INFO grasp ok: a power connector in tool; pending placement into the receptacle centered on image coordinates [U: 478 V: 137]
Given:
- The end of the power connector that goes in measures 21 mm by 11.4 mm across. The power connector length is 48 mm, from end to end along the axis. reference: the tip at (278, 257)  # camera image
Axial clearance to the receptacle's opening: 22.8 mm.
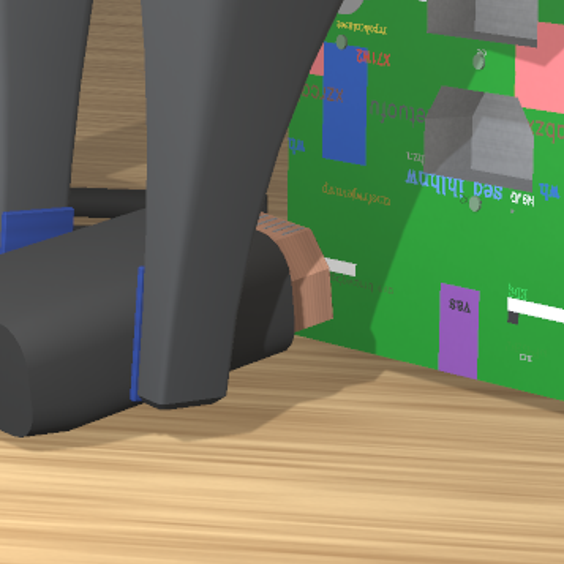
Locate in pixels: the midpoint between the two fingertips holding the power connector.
(97, 366)

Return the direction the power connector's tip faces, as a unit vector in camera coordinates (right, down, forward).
[0.68, -0.32, 0.66]

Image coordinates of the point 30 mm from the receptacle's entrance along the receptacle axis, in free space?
(296, 148)

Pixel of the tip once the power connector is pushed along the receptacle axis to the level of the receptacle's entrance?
(413, 244)

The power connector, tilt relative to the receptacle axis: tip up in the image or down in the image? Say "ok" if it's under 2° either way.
Up

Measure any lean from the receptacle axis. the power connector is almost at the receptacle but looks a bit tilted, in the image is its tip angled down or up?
its tip is angled up.

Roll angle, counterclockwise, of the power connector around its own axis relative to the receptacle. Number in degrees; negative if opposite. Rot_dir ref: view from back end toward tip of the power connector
-5.6

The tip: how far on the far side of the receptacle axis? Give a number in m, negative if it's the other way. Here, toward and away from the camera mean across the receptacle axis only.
+0.0150

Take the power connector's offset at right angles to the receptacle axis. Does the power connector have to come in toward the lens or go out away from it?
in

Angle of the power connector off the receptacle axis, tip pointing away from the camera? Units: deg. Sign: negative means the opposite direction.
-1.5
